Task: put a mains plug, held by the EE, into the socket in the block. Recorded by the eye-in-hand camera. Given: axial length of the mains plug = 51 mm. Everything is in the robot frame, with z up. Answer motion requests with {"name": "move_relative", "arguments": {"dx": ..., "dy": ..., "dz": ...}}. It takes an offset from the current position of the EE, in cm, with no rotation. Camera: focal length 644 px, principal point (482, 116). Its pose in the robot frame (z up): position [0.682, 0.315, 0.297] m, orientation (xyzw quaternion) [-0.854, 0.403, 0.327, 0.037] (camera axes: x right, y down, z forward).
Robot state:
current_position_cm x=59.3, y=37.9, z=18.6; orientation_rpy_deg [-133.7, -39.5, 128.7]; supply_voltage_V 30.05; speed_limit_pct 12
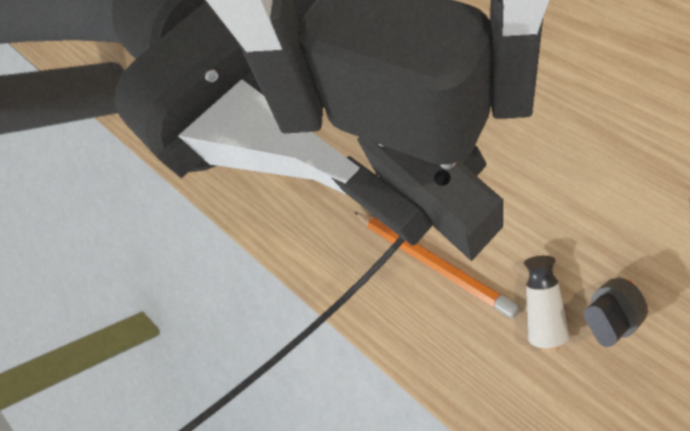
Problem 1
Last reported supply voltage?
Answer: 30.05 V
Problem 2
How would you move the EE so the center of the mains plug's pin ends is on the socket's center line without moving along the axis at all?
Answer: {"name": "move_relative", "arguments": {"dx": 0.1, "dy": 0.2, "dz": -0.1}}
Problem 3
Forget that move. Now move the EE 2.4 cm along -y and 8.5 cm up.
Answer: {"name": "move_relative", "arguments": {"dx": 0.0, "dy": -2.4, "dz": 8.5}}
